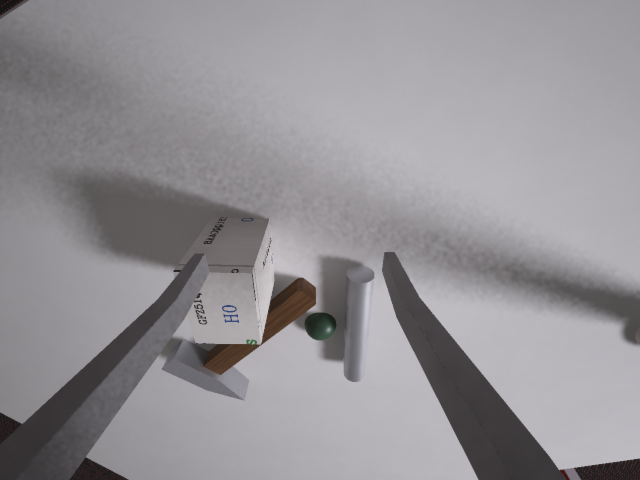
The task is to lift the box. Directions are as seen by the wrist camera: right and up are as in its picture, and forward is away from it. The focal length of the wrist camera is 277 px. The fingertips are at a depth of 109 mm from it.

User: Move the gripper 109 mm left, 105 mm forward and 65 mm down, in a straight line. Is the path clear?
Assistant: No

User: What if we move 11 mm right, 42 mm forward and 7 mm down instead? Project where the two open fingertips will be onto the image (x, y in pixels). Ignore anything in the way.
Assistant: (258, 268) and (385, 267)

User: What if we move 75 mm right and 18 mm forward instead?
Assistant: (387, 260) and (538, 258)
